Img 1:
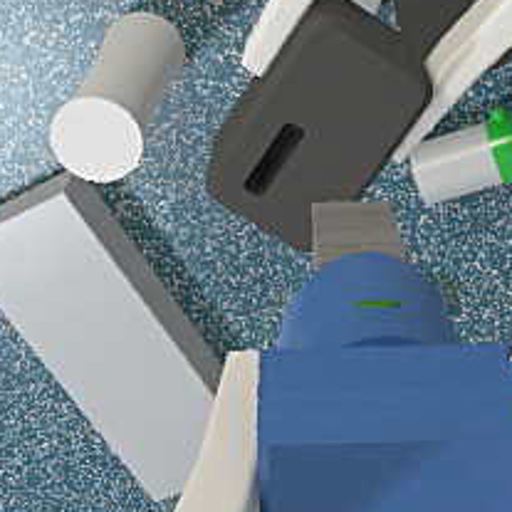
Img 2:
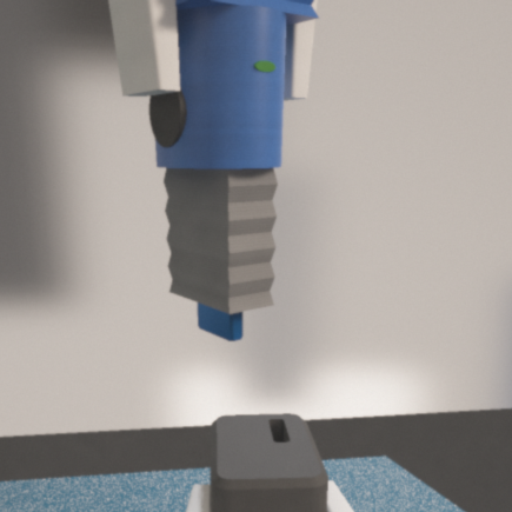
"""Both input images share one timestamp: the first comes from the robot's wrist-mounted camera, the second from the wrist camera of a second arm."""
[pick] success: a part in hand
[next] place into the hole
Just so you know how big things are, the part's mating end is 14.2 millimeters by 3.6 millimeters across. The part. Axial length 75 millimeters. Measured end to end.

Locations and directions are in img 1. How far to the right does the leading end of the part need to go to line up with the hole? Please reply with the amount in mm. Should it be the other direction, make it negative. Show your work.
Tip at (349, 259), hole at (273, 159)
Gap along the axis ≈ 24.6 mm
Pushed straight in, it lands at (344, 199)
Its miss has a component of 69.9 px to the right
Scale that way ≈ 5.83 px/mm
Offset = 69.9 / 5.83 = 12.0 mm
So: -12.0

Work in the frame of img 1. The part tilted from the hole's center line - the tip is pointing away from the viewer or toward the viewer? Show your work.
Tip at (349, 259)
50 mm back along its center line: (377, 422)
If it were straight, that would be at (364, 444)
The difference has a component of 21.7 px toward the viewer
At about 7.54 px/mm, that's 21.7 / 7.54 = 2.9 mm
Its tail end leans asin(2.9 / 50) = 3° that way, so its tip points away from the viewer
So: away

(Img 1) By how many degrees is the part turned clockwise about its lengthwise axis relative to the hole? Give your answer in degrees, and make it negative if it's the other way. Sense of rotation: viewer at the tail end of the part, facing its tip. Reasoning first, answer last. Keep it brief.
Across its tip, its midline runs from (338, 259) to (360, 258)
Matched to the hole, that would run from (340, 253) to (358, 264)
So it's rolled about 34° anticlockwise
So: -34

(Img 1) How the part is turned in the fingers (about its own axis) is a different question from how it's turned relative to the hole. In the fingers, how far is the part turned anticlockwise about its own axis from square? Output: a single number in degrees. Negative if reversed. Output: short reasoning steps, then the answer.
Across its tip, its midline runs from (338, 259) to (360, 258)
Square in the fingers, that would run from (338, 259) to (360, 258)
So it's rolled about 0°
So: 0

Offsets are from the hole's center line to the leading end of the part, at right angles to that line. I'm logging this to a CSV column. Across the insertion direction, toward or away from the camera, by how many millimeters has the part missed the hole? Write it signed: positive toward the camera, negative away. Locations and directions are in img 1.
-7.3

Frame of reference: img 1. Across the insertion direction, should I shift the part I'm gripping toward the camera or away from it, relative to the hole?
I should shift it toward the camera.
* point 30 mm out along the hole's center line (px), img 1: (268, 229)
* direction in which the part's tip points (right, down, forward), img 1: [-0.01, -0.32, 0.95]
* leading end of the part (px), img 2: (219, 333)
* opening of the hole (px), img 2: (278, 430)
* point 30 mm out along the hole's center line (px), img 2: (281, 307)
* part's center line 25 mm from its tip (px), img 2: (218, 216)
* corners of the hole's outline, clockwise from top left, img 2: (268, 419), (283, 418), (290, 442), (273, 442)
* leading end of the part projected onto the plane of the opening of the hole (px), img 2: (221, 432)

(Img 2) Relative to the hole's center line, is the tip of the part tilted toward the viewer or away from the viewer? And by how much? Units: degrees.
4° away

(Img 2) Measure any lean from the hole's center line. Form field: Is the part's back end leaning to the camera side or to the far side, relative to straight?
The back end leans 4° to the camera side.
